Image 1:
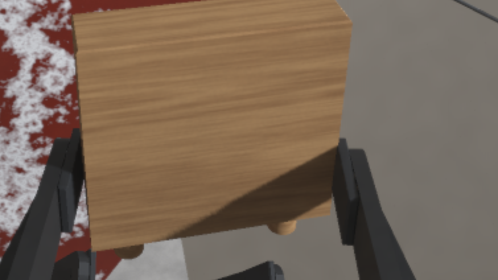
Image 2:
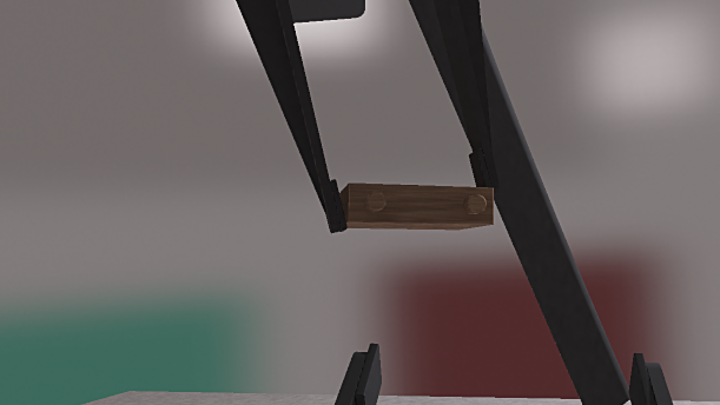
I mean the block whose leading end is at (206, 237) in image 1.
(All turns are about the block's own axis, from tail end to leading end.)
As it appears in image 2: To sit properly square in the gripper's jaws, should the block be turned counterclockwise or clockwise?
Counterclockwise
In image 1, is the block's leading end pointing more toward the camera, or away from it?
Away
